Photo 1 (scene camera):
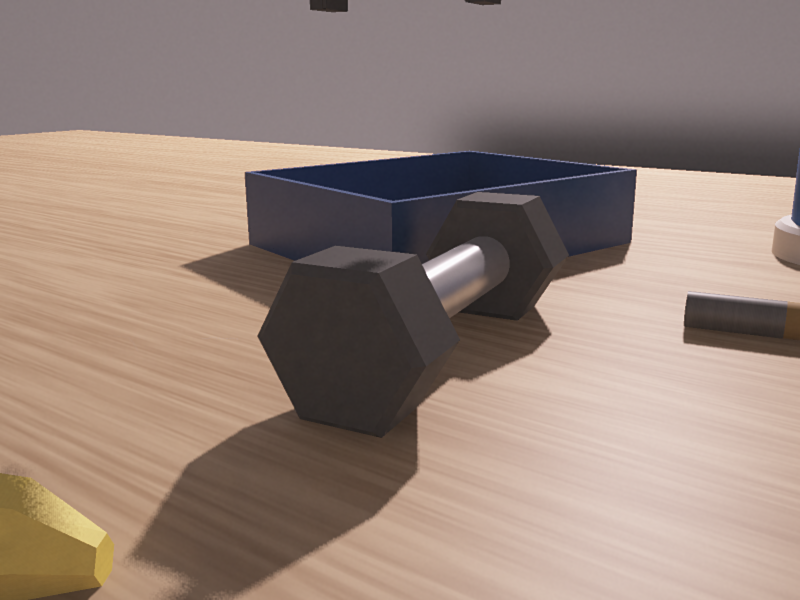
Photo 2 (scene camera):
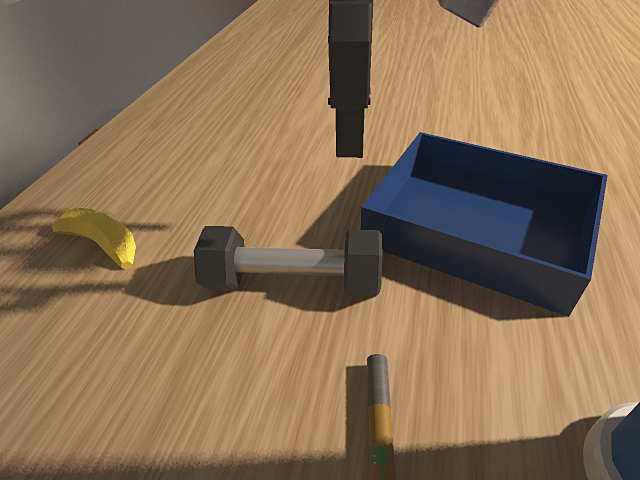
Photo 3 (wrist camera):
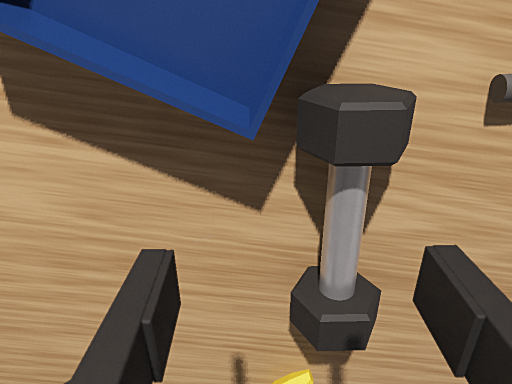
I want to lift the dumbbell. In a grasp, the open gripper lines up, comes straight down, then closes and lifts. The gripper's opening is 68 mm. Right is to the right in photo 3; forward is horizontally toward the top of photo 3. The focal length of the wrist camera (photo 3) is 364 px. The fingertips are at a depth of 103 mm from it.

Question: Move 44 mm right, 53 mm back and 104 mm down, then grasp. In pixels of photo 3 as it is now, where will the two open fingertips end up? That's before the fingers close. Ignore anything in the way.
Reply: (289, 232) and (401, 230)

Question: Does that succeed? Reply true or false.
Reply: false
